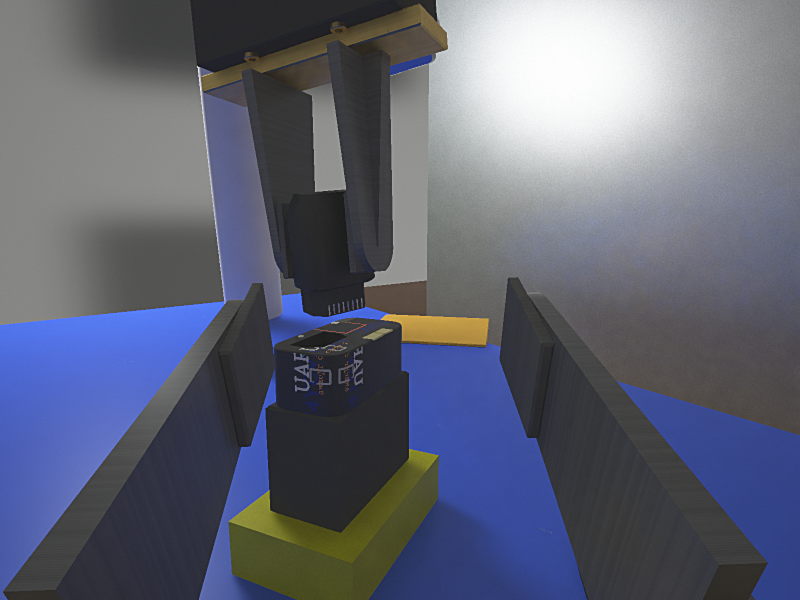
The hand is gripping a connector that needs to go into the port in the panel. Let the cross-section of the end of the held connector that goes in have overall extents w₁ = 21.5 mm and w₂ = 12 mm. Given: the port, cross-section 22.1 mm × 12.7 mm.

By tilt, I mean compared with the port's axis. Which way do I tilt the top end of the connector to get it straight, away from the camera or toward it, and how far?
Away from the camera, 4.3 degrees
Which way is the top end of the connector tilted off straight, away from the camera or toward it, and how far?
Toward the camera, 4.3 degrees
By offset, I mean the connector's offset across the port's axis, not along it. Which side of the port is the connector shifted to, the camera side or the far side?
The camera side, 3.9 mm.
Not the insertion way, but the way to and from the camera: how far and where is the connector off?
3.9 mm too close to the camera
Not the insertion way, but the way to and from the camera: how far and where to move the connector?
3.9 mm farther from the camera
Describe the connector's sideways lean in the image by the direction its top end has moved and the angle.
Left, 4.0°
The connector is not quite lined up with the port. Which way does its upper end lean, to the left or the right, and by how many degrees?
To the left, 4.0°
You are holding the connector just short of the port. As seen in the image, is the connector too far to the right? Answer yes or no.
Yes
